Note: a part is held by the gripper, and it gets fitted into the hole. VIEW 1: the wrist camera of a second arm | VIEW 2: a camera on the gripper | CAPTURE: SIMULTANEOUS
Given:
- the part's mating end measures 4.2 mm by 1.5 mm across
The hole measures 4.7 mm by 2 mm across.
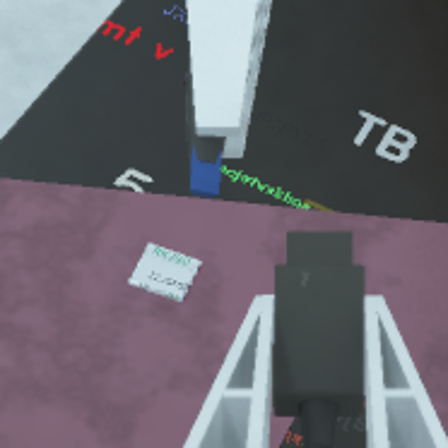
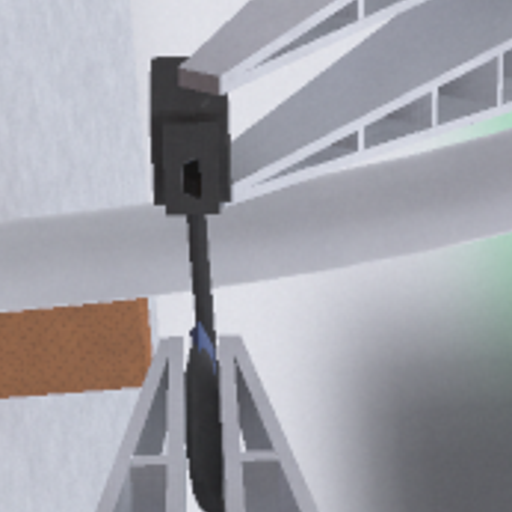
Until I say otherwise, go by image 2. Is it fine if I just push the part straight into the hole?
No. Turn the part 23° clockwise, as seen from its rear end. Move the part 1 mm left and 16 mm closer to the camera. Then guide it straight in.
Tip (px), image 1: (203, 193)
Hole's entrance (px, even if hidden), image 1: (319, 241)
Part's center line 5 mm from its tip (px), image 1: (204, 162)
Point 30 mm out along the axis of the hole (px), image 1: (321, 61)
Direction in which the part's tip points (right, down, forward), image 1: [0.02, 0.88, -0.48]
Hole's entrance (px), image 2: (191, 179)
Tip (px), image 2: (201, 337)
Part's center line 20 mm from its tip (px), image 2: (203, 434)
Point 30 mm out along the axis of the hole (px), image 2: (194, 306)
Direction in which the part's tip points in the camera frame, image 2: [-0.08, -0.40, 0.92]
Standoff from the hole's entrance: 7 mm
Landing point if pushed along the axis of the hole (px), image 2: (200, 307)
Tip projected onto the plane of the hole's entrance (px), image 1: (200, 239)
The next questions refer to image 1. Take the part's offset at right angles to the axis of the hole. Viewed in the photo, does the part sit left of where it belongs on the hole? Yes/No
Yes
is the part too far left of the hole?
yes
